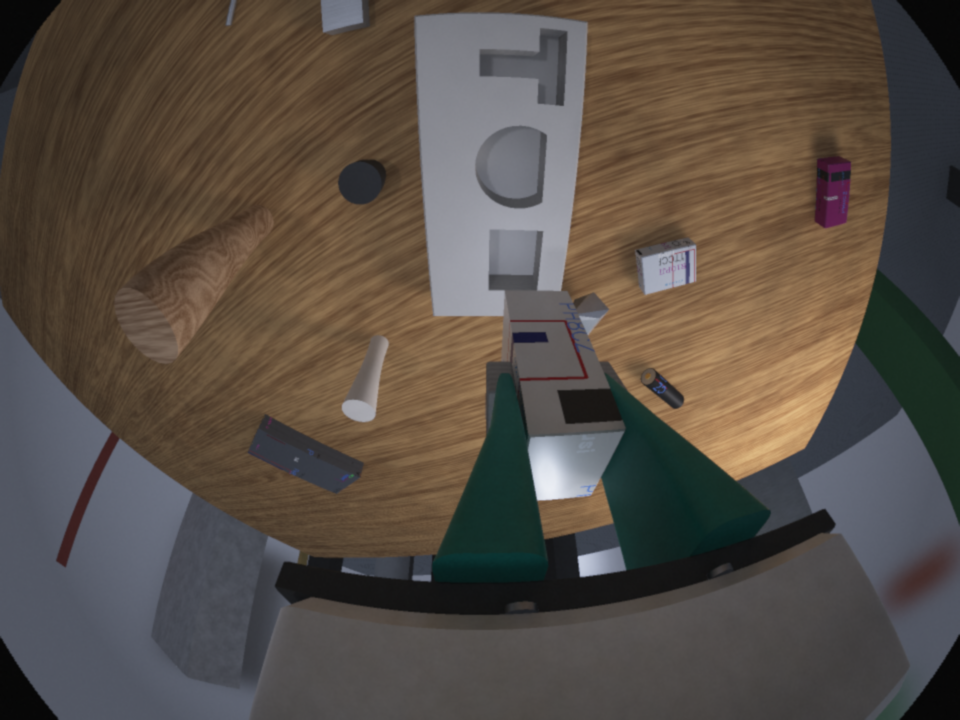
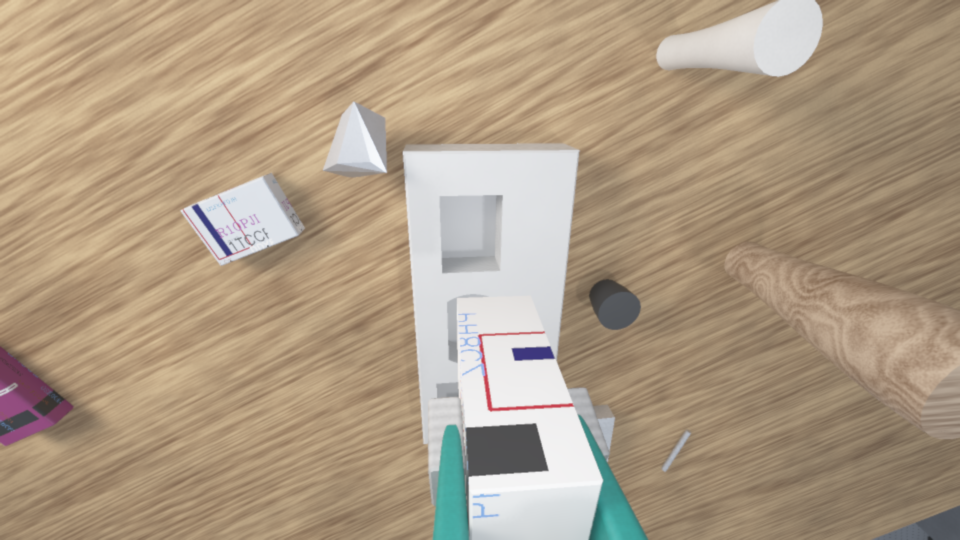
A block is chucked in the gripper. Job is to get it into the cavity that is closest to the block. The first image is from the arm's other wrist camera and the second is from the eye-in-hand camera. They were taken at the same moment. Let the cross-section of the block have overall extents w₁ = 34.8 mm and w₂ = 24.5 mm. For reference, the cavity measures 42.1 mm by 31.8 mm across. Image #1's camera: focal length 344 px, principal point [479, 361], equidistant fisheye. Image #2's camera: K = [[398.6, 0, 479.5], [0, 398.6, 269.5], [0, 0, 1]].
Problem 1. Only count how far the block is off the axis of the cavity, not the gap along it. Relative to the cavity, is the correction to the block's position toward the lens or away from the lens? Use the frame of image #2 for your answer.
Toward the lens
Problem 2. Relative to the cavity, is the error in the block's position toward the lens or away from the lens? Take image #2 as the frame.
Away from the lens
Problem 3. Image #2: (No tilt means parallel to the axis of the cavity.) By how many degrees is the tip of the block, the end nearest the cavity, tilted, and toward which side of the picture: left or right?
2° to the right
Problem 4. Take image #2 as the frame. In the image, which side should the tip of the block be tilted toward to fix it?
Left
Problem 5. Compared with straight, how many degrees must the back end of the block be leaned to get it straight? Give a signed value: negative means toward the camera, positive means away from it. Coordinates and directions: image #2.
-2°
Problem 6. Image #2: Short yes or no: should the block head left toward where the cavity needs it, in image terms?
No
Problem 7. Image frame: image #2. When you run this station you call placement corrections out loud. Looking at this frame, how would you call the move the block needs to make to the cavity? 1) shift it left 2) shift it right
2
